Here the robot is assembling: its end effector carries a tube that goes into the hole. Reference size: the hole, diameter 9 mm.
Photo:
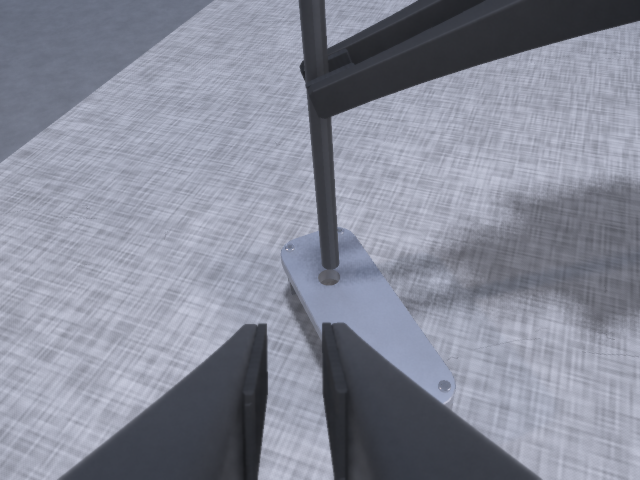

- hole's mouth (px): (329, 277)
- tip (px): (330, 263)
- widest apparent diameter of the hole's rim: 22 px
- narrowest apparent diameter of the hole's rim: 16 px
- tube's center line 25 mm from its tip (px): (327, 215)
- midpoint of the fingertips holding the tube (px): (308, 91)
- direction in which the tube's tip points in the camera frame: [0.06, 0.72, 0.69]
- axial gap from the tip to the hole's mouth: 0.9 cm
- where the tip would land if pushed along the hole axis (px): (331, 279)

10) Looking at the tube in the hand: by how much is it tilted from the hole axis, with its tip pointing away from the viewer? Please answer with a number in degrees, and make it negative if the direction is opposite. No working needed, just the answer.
0.2

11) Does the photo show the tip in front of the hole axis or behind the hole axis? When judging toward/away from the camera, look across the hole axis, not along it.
in front

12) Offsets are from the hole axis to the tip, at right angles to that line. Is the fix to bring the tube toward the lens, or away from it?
Away from the lens, 1 mm.

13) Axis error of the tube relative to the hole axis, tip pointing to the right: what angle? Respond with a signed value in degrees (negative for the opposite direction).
0.4

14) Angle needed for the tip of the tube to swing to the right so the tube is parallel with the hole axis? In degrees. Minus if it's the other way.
-0.4
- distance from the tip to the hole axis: 0.1 cm
